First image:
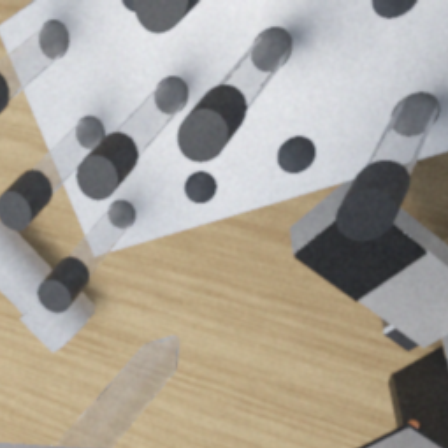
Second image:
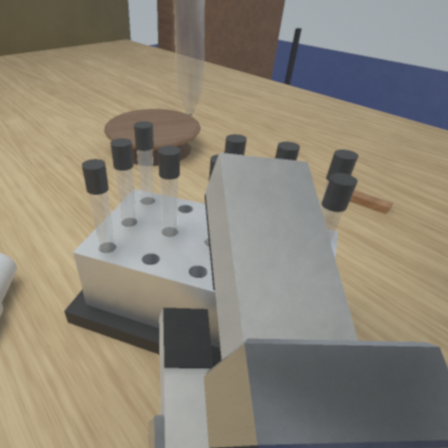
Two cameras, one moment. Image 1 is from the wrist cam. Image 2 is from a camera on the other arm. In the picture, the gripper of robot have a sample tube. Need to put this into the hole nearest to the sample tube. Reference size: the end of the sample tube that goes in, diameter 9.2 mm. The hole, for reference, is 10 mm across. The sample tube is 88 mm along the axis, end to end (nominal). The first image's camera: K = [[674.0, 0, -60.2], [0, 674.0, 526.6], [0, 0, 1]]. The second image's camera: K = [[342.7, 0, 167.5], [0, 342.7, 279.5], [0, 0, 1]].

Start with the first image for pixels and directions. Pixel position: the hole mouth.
(296,155)

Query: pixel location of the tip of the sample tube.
(175,339)

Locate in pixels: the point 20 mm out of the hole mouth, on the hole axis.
(273,190)

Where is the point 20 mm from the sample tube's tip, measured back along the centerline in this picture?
(132,390)

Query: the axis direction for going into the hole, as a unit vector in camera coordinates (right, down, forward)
[0.53, -0.71, 0.46]

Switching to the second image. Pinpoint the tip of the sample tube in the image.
(190,114)

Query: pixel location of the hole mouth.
(198,271)

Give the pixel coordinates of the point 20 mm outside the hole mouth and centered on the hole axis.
(200,240)

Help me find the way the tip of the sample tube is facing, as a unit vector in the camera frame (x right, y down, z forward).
[0.05, 0.78, 0.63]

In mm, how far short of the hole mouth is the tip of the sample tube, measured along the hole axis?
77.6 mm

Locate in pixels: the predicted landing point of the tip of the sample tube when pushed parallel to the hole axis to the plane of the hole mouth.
(184,274)

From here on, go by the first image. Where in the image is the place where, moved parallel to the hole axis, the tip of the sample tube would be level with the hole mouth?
(278,178)

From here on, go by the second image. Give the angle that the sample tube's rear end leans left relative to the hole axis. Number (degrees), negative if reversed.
3

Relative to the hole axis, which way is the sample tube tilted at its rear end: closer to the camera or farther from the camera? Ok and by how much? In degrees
5° farther

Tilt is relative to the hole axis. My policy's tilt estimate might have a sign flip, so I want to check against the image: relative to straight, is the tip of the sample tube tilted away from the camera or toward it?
The tip is tilted toward the camera.

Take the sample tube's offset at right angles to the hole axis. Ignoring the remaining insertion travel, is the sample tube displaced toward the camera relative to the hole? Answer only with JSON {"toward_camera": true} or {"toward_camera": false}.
{"toward_camera": true}

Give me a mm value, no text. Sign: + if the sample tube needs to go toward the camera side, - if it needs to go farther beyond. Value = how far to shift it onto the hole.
-2.6

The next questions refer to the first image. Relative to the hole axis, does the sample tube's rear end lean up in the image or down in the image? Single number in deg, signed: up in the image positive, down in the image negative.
1
